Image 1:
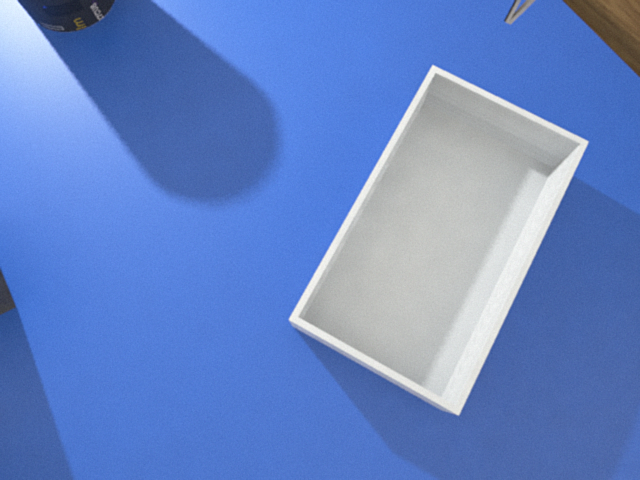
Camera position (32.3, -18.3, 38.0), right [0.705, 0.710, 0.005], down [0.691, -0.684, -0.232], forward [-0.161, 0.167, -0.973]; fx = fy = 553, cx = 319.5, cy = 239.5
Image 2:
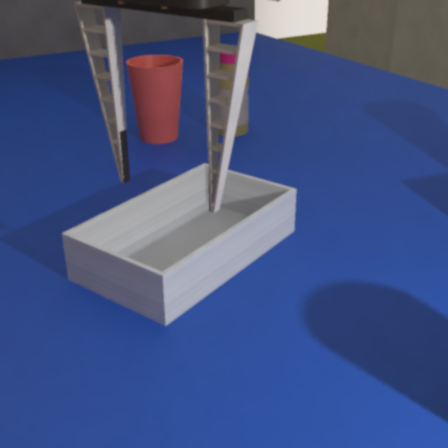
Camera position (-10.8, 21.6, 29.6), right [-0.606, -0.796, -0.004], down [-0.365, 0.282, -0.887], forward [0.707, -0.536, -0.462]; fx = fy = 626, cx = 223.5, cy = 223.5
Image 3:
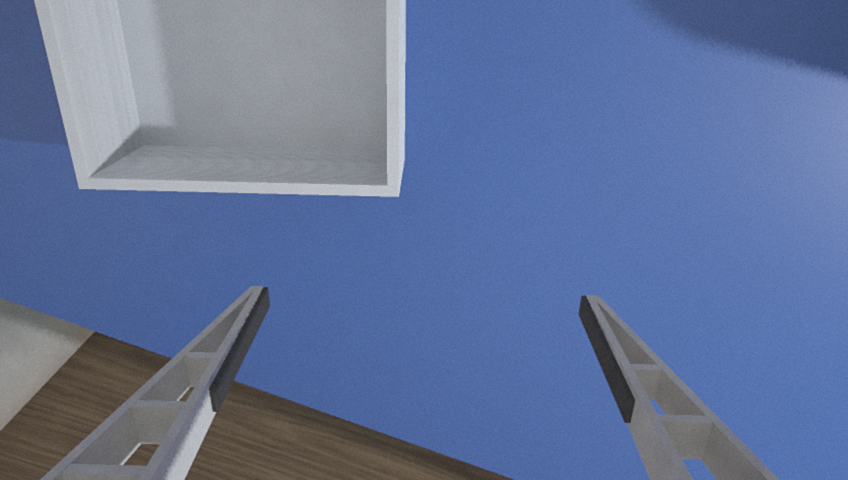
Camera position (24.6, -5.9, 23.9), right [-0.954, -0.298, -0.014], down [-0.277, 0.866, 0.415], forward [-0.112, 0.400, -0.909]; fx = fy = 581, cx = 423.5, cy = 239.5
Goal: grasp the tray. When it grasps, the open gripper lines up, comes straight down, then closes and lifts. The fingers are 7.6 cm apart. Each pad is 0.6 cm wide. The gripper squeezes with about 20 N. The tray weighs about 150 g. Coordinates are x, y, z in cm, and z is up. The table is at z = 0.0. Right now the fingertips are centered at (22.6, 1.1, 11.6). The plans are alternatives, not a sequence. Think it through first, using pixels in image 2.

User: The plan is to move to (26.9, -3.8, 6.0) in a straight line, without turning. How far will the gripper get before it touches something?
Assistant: Path of the gripper's tip: (167, 195) to (193, 224)
Height above the table: 11.6 cm to 6.0 cm
Nothing is in the way.
Answer: All the way

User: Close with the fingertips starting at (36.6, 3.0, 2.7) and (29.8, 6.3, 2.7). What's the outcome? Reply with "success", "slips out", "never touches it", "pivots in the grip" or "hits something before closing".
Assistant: Open fingertips: (69, 238) and (67, 284)
Their height above the table: 2.7 cm
Way in: clear.
The fingers overlap it by 1.9 cm from their tips.
They meet a corner or a slope.
That's too steep for friction to hold.
Answer: slips out

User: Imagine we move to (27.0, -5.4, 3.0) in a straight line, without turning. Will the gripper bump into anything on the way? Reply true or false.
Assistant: Path of the gripper's tip: (167, 195) to (208, 249)
Height above the table: 11.6 cm to 3.0 cm
Nothing is in the way.
Answer: false

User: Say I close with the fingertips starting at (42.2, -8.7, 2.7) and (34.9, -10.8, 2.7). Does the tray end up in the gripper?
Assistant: Open fingertips: (149, 185) and (205, 204)
Their height above the table: 2.7 cm
Way in: clear.
The fingers overlap it by 1.6 cm from their tips.
Width at the pads: 0.3 cm
Once gripped, the pads press on it head-on.
Weight: about 150 g
Center of mass: (188, 239), 7.4 cm horizontally from the middle of where it's gripped
The pads can hold that.
Answer: Yes

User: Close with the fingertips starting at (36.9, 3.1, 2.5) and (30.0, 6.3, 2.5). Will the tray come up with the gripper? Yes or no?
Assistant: Open fingertips: (66, 239) and (67, 284)
Their height above the table: 2.5 cm
Way in: clear.
The fingers overlap it by 2.1 cm from their tips.
They meet a corner or a slope.
That's too steep for friction to hold.
Answer: No

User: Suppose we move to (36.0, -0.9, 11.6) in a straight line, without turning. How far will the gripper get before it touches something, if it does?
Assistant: Path of the gripper's tip: (167, 195) to (102, 136)
Height above the table: 11.6 cm to 11.6 cm
Nothing is in the way.
Answer: All the way
